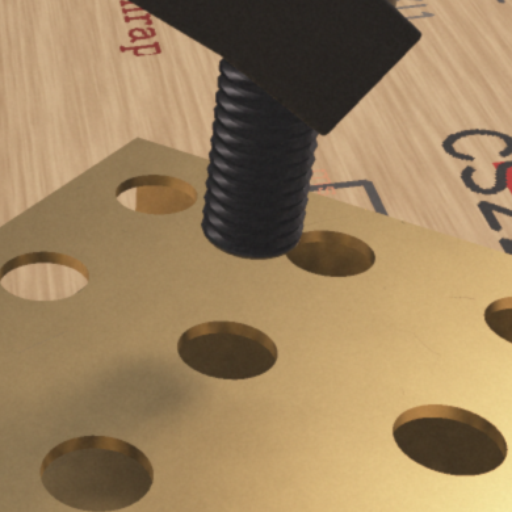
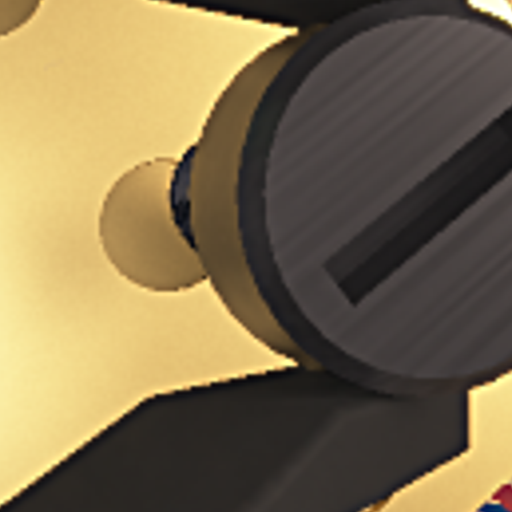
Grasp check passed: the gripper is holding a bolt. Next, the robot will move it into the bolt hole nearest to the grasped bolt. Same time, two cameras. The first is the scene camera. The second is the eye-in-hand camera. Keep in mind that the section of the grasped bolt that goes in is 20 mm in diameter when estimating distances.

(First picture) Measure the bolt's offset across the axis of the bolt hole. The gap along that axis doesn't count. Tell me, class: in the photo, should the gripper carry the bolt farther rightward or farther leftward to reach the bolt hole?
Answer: It should carry it farther leftward.
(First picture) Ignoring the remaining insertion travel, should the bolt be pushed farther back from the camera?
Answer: No.
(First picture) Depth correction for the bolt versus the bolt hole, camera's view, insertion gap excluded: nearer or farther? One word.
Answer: nearer
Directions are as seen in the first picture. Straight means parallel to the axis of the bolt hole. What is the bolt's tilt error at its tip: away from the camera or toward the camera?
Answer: The tip is off by 4.6° away from the camera.
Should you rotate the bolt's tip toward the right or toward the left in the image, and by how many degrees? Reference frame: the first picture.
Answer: Toward the right, 1.9°
